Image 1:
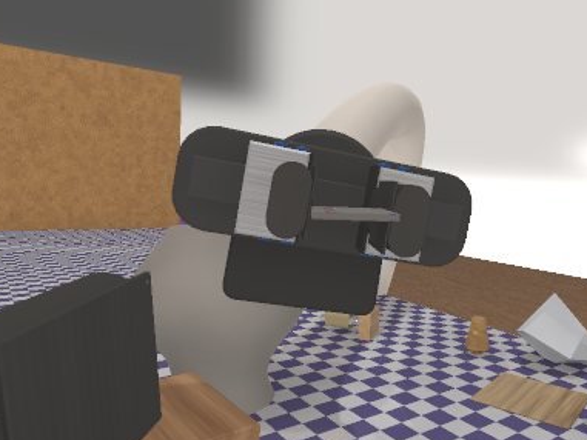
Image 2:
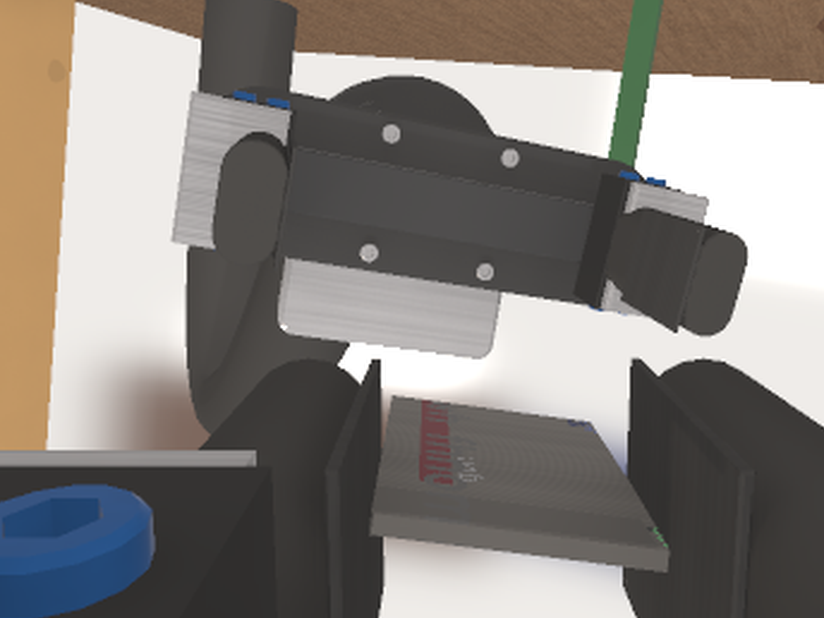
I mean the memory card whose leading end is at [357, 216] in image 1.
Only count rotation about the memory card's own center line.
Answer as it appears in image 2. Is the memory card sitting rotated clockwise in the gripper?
Yes
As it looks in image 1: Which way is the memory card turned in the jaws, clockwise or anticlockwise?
Anticlockwise
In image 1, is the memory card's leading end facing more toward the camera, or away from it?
Toward
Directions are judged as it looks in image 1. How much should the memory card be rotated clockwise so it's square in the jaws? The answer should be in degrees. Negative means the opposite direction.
8
